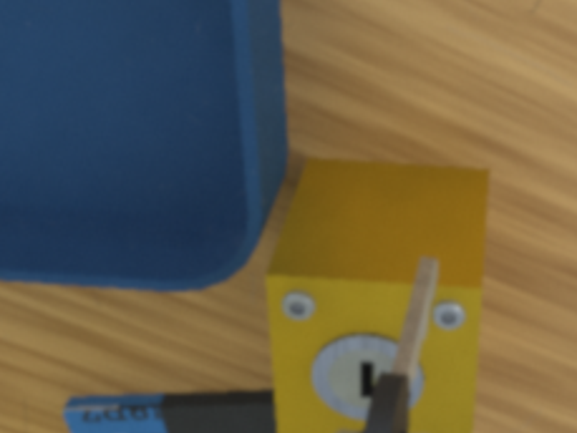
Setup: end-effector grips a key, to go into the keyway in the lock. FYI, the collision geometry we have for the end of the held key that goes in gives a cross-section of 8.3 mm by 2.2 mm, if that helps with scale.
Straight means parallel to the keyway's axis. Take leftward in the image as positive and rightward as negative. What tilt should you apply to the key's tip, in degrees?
4°
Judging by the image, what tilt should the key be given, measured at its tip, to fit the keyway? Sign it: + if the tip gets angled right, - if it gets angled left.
-4°
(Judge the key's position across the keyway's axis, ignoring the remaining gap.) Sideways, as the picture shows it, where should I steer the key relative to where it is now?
Further left
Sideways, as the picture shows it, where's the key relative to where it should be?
Too far right
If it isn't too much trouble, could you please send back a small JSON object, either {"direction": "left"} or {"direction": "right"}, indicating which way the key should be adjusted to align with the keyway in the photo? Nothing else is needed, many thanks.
{"direction": "left"}
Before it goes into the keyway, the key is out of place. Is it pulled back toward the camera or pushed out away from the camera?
Pulled back
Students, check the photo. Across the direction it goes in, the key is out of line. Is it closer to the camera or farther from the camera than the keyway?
Closer
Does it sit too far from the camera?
No.
